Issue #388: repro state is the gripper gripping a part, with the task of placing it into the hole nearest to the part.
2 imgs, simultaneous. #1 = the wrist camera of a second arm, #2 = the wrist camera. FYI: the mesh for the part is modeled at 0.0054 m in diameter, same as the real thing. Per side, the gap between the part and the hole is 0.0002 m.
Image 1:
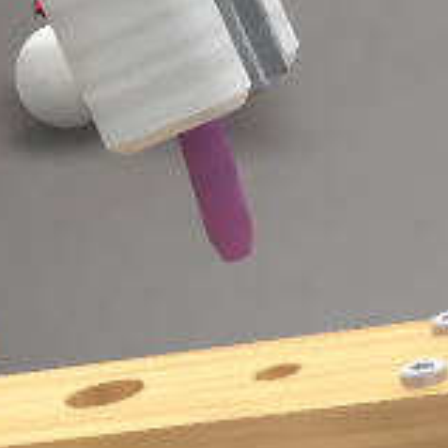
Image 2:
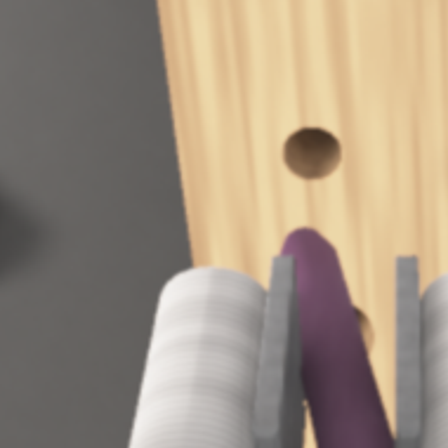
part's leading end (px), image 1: (236, 254)
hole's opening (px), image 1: (277, 371)
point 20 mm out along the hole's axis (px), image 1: (241, 207)
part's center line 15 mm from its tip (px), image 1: (202, 137)
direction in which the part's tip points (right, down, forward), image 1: [0.28, 0.83, 0.48]
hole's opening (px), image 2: (312, 154)
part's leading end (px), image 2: (303, 244)
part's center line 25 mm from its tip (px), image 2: (347, 414)
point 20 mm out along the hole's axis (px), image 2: (298, 257)
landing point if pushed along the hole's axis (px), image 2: (313, 170)
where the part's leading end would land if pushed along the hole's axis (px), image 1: (262, 373)

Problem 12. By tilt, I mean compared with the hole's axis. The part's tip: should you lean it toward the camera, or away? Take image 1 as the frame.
toward

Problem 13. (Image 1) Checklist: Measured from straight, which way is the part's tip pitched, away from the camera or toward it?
The tip is pitched 11° away from the camera.

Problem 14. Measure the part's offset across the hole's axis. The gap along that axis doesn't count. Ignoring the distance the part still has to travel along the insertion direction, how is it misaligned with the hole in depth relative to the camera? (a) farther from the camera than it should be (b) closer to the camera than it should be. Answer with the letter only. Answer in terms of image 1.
a

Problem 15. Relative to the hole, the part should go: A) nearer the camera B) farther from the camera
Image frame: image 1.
A

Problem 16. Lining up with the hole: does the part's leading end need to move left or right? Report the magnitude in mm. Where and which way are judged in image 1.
right, 1.7 mm

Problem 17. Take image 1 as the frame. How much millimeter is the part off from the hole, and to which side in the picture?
1.7 mm to the left

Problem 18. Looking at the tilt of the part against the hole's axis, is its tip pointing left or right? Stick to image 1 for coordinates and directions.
right

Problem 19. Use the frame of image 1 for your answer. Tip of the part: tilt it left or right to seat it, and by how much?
Left by 4°
